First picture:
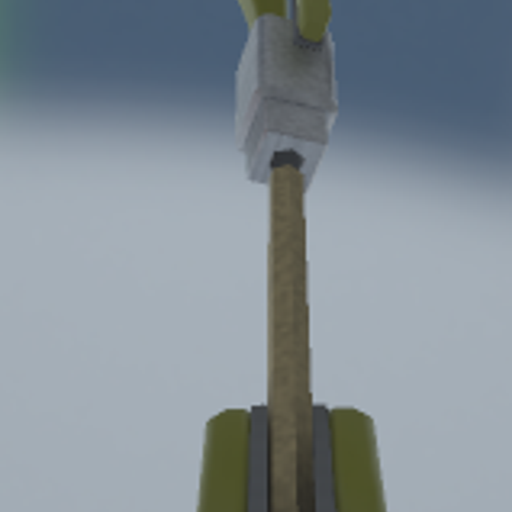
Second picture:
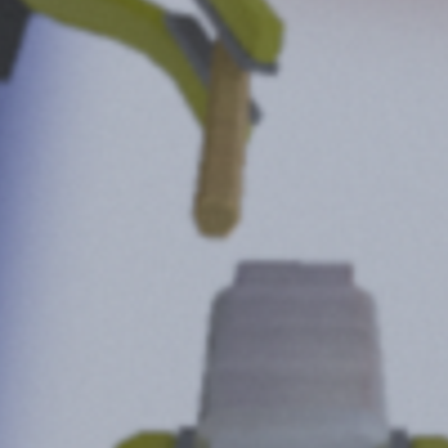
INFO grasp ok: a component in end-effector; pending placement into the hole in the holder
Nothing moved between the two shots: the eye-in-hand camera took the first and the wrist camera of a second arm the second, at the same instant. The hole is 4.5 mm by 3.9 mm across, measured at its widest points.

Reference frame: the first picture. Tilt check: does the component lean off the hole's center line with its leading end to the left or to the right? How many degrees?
0°
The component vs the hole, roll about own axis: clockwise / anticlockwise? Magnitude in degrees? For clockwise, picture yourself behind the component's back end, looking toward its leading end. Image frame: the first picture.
anticlockwise, 5°
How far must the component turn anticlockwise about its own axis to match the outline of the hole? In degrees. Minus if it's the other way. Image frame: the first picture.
-5
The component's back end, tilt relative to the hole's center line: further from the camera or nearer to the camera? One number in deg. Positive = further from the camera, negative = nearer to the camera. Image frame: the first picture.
0
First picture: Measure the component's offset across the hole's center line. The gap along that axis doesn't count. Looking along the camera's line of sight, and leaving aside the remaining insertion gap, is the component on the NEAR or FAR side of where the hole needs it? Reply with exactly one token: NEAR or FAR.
NEAR
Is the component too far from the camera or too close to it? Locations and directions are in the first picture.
Too close to the camera, by 6.9 mm.
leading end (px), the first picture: (285, 177)
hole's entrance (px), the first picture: (286, 163)
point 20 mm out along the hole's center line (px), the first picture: (289, 284)
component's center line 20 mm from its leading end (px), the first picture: (288, 312)
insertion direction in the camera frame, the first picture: [0.00, -0.52, 0.85]
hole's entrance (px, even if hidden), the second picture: (294, 309)
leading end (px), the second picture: (215, 220)
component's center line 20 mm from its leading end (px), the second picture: (225, 126)
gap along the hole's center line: 10.4 mm
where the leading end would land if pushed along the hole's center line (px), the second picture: (208, 279)
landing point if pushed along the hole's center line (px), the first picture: (284, 119)
